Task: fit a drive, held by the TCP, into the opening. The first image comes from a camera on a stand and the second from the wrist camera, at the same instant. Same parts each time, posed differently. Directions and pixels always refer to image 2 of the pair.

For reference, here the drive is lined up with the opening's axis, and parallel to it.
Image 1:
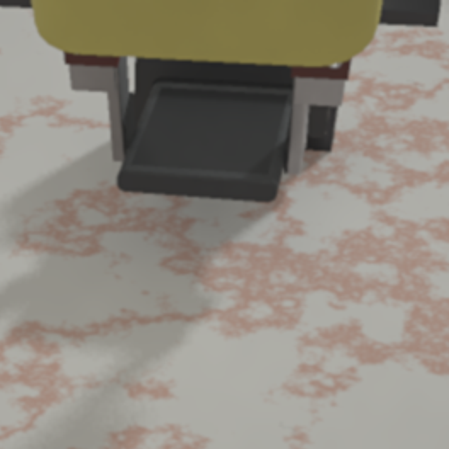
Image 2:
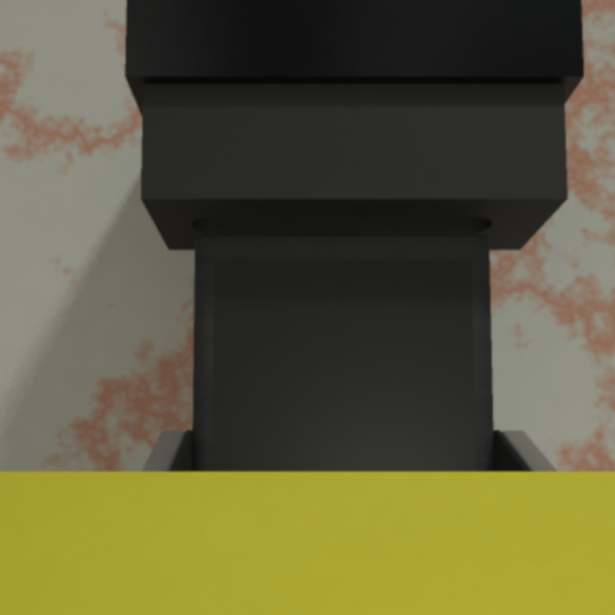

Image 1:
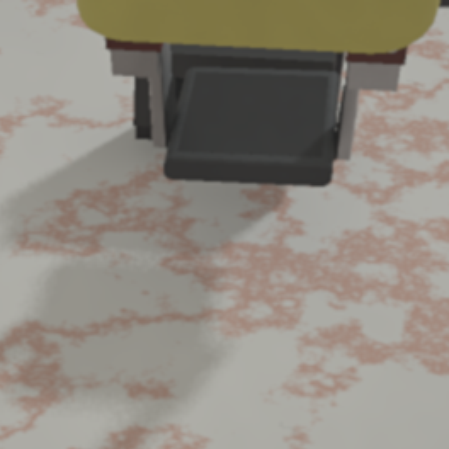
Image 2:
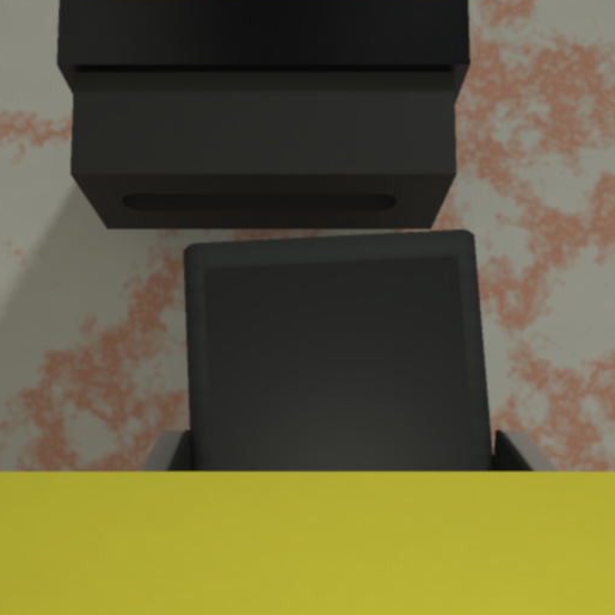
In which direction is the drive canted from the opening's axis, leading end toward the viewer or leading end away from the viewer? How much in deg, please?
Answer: 0°

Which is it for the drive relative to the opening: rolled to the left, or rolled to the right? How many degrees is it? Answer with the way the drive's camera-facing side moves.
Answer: 0°

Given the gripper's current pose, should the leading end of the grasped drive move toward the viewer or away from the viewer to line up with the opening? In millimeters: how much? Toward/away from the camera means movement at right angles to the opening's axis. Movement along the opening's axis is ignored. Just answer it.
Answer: 11.1 mm away

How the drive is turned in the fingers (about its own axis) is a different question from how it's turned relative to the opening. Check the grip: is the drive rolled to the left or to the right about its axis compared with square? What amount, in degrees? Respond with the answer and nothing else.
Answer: 0°

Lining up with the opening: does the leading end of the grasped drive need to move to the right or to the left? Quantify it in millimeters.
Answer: 13.0 mm left
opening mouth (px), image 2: (259, 202)

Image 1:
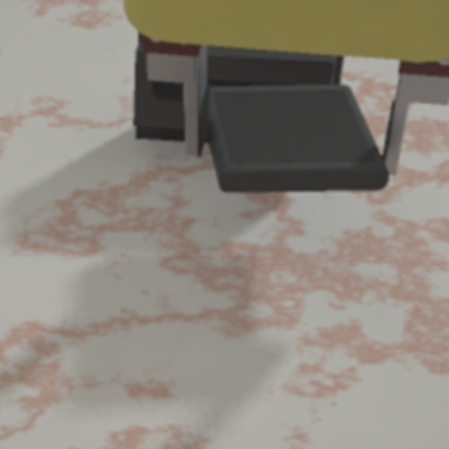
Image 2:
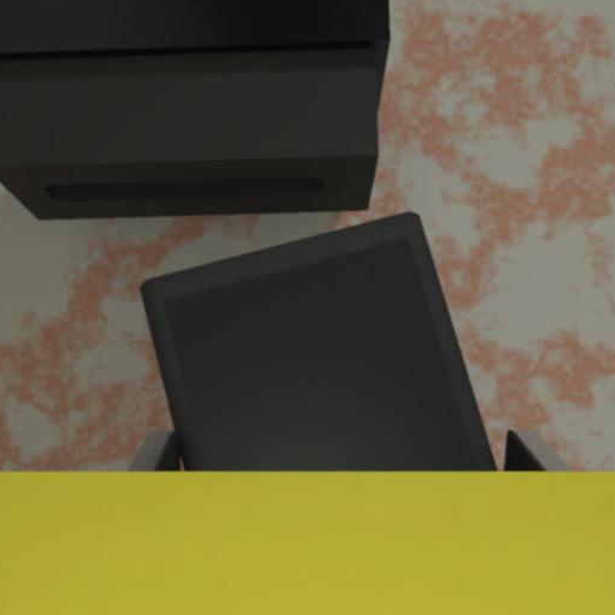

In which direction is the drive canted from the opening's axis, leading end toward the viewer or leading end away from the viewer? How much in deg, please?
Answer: 5° away

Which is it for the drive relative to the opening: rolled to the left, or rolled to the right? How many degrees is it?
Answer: 1° right

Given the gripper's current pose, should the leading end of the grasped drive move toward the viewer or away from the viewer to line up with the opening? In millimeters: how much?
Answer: 8.1 mm away

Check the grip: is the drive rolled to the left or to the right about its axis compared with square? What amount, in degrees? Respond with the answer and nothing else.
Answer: 0°

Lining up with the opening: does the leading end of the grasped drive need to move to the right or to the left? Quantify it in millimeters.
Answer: 17.5 mm left
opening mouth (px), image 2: (184, 189)

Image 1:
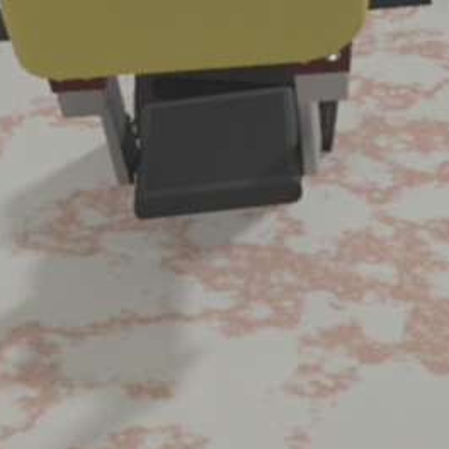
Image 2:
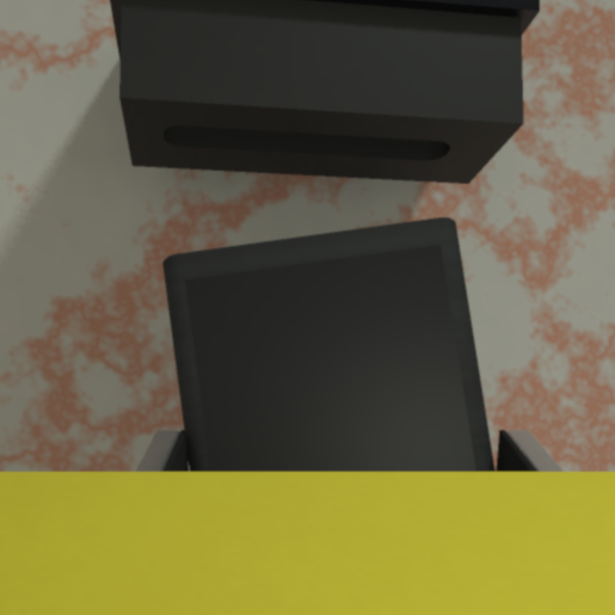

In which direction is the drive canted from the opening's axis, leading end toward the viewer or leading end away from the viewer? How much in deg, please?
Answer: 1° toward

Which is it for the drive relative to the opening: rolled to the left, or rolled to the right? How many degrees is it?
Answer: 8° left

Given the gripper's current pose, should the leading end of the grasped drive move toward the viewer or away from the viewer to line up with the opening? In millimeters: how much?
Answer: 4.4 mm away

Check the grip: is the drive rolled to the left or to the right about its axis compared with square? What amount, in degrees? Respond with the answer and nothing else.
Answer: 0°

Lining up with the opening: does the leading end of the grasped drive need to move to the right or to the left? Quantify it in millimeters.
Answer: 0.1 mm right
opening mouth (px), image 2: (309, 144)
